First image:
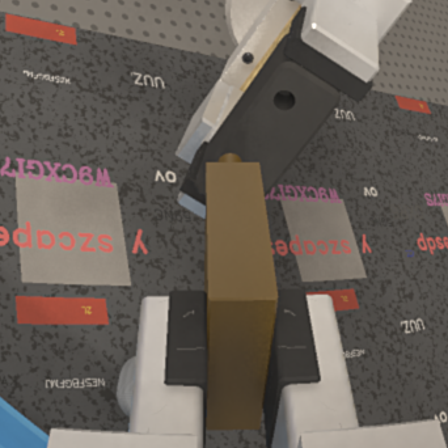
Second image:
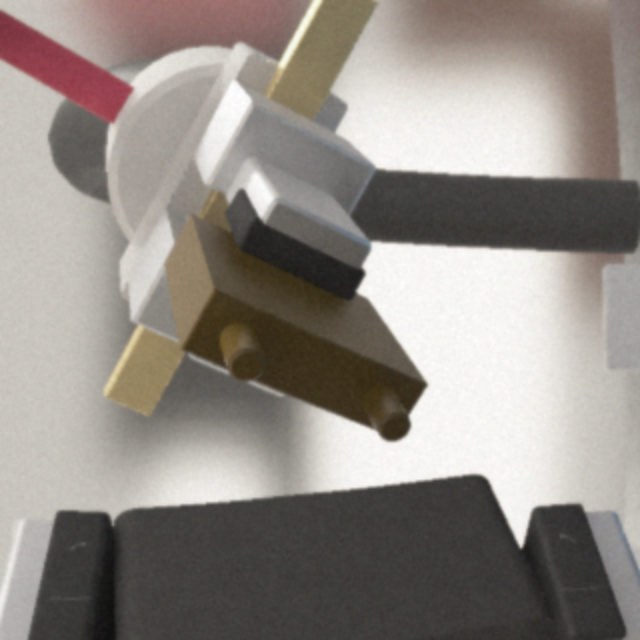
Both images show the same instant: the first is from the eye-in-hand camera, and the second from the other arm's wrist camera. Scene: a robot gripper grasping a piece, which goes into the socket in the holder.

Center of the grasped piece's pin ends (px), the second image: x=323, y=399

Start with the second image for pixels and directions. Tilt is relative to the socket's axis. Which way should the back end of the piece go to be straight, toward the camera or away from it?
Toward the camera, by 10°.

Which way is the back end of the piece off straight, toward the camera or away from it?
Away from the camera, by 10°.

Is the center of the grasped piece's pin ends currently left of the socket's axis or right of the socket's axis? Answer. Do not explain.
Right
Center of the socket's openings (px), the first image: x=257, y=136
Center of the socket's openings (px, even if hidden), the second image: x=293, y=523
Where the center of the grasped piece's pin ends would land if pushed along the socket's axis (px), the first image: x=239, y=158

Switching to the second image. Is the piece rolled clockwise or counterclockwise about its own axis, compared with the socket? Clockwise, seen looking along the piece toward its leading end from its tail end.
Counterclockwise
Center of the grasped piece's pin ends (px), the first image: x=227, y=206
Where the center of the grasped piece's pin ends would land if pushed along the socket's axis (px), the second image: x=359, y=514

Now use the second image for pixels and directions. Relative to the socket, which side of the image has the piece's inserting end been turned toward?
Right

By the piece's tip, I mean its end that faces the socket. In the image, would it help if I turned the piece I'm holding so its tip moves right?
No
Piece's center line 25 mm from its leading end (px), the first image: x=231, y=272
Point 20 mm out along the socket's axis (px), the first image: x=250, y=171
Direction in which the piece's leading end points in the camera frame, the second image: [0.15, 0.25, -0.96]
